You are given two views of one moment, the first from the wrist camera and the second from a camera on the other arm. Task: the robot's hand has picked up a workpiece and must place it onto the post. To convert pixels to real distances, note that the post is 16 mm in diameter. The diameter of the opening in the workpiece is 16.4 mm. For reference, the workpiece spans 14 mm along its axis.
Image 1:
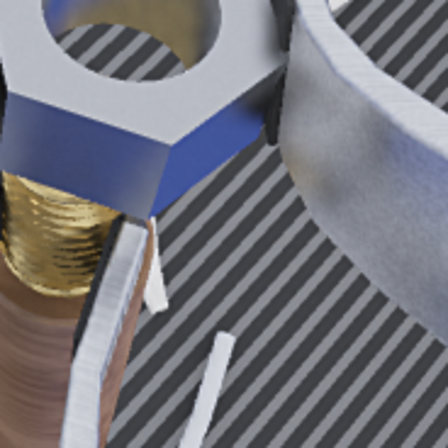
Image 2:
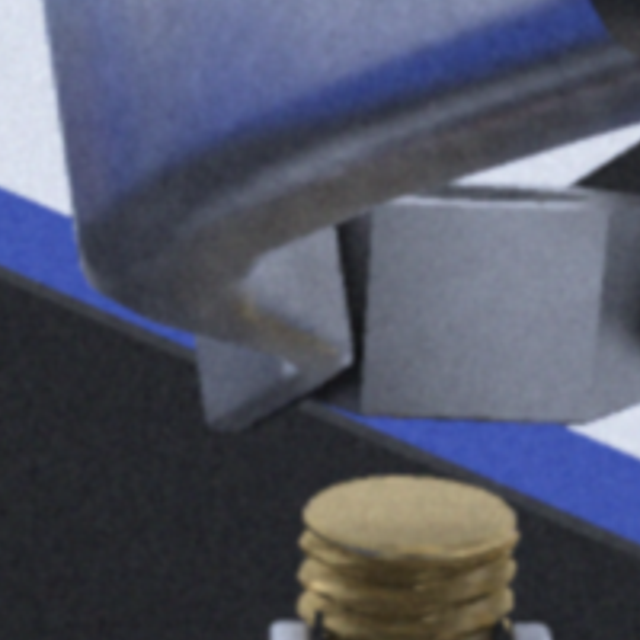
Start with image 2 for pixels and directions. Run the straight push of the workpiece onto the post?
No. Tilt the workpiece's rear end 7 deg toward the viewer, pivoting on its leading end. Move the workpiece 2.6 mm to the left and 1.7 mm toward the viewer. Then slide it straight on.
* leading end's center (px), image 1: (110, 90)
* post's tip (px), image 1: (74, 133)
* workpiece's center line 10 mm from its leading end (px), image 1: (125, 30)
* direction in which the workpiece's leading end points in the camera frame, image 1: [-0.06, 0.56, 0.83]
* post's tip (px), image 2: (409, 510)
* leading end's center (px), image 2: (453, 390)
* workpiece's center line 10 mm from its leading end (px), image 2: (465, 246)
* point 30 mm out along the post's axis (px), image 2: (433, 77)
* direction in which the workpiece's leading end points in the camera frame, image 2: [-0.03, 0.94, 0.34]
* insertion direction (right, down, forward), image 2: [0.00, 0.89, 0.46]
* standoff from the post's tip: 8.5 mm
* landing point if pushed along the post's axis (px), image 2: (446, 503)
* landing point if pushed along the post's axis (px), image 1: (105, 129)
